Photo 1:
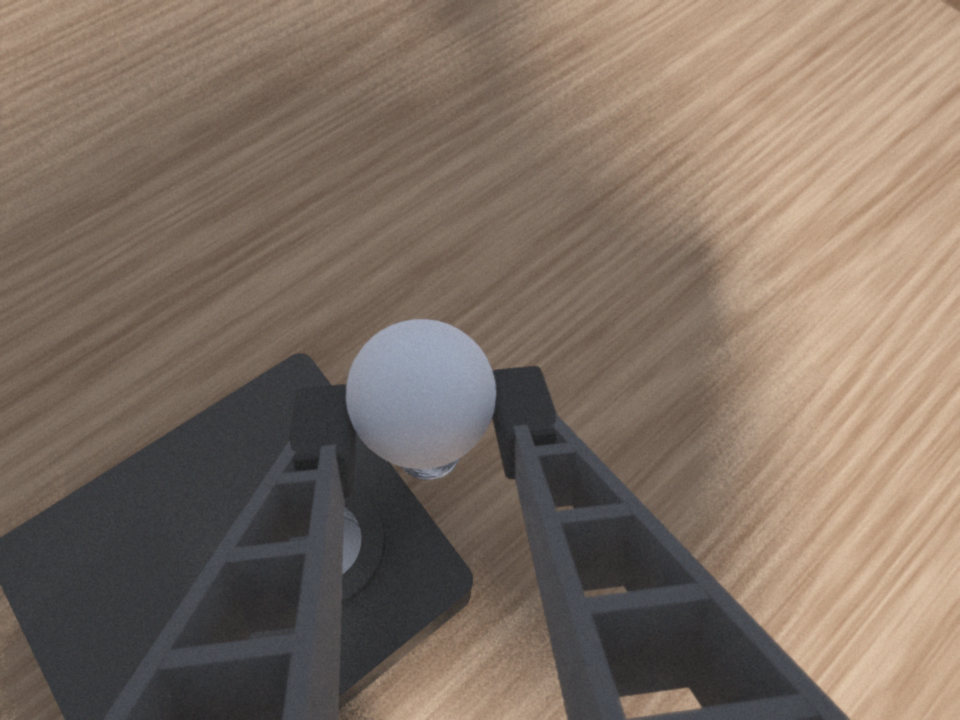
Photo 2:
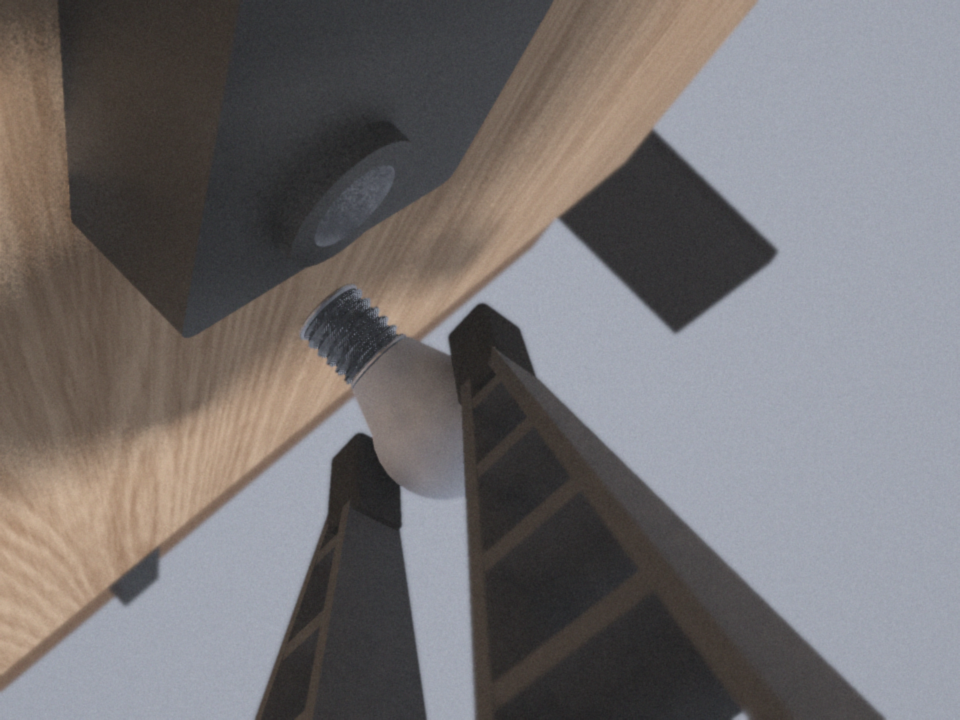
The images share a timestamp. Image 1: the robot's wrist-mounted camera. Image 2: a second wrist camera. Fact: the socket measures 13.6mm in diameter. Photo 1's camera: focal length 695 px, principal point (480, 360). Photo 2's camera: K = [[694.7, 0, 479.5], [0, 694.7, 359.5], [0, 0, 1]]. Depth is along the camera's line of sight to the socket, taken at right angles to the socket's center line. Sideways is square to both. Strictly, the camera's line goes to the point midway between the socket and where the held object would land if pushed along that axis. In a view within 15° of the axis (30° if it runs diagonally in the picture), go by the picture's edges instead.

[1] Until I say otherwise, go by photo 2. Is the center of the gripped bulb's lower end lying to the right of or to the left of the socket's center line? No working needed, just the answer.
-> left
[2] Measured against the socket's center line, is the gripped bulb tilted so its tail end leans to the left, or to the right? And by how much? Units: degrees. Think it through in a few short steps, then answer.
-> Leading end at (326, 309)
20 mm back along its center line: (418, 401)
If it were straight, that would be at (417, 402)
The difference has a component of 0.9 px to the right
At about 6.6 px/mm, that's 0.9 / 6.6 = 0.1 mm
Its tail end leans asin(0.1 / 20) = 0° that way
Answer: 0°
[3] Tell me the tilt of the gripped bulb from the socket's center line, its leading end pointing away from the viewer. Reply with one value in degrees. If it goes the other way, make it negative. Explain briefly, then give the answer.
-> If it were straight, the gripped bulb would be seen about 76° from end-on
It's seen about 76° from end-on
Its tail end leans 76 - 76 = 0°
Answer: 0
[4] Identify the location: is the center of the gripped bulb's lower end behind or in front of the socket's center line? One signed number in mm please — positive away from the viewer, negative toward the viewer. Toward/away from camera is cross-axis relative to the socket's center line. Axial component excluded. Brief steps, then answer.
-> Photo 2: leading end at (326, 309), socket at (355, 206)
Photo 1: leading end at (428, 449), socket at (321, 541)
Let g be the gap along the axis, d the offset away from photo 2's camera, and s the offset to the right in photo 2
s ≈ -12.8 mm
In photo 2 it looks 7.6 mm out along the axis: 0.95 g + 0.31 d + 0.02 s = 7.6
In photo 1 it looks 23.9 mm across the axis (right is positive): 0.86 d - 0.51 s = 23.9
Solving: g = 1.7 mm, d = 20.2 mm
Answer: 20.2
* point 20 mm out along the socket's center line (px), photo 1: (297, 513)
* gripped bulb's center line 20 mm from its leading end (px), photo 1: (423, 407)
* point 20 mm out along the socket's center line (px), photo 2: (467, 319)
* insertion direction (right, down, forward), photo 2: [-0.70, -0.71, 0.05]
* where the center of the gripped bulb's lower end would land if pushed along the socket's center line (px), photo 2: (319, 301)
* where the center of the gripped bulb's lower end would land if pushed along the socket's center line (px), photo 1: (428, 452)
